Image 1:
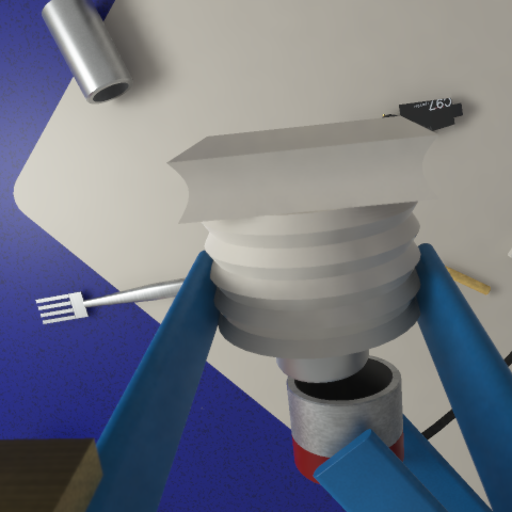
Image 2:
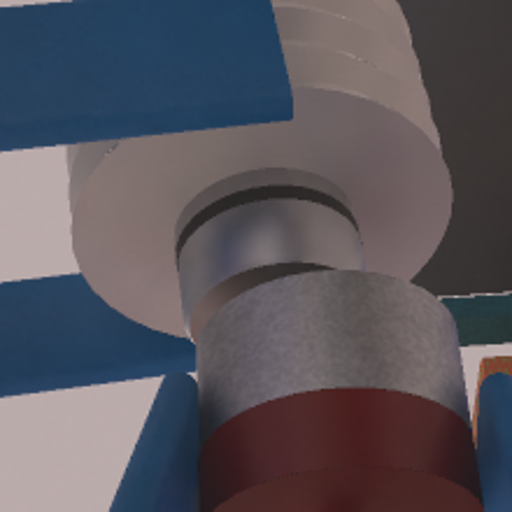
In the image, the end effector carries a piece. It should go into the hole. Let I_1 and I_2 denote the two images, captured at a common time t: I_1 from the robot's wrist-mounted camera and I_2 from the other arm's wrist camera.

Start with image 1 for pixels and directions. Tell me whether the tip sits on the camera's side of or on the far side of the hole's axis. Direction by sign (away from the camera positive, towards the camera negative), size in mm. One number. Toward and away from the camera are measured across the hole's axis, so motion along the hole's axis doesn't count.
-5.9
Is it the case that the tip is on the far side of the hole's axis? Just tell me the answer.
No
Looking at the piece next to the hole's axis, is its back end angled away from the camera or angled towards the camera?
Towards
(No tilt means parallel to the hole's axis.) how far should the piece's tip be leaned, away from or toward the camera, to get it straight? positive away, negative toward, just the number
-5°
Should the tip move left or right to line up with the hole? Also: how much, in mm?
Right, 5.8 mm
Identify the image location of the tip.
(322, 358)
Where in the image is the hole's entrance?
(343, 376)
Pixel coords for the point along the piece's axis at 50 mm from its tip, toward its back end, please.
(307, 193)
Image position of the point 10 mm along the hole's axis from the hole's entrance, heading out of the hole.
(340, 347)
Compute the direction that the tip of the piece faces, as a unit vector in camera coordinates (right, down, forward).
[0.10, 0.92, 0.37]
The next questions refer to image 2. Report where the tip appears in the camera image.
(279, 319)
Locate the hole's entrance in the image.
(327, 348)
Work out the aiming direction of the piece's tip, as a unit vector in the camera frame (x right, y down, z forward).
[0.15, 0.86, -0.49]
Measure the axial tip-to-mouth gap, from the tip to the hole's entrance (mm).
9.1 mm
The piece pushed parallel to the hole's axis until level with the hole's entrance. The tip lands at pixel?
(283, 372)
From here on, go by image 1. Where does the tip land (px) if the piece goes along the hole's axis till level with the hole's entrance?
(325, 386)
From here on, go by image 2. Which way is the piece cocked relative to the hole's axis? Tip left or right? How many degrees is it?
Right, 5°
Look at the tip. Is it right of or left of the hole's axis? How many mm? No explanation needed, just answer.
Left, 6.3 mm
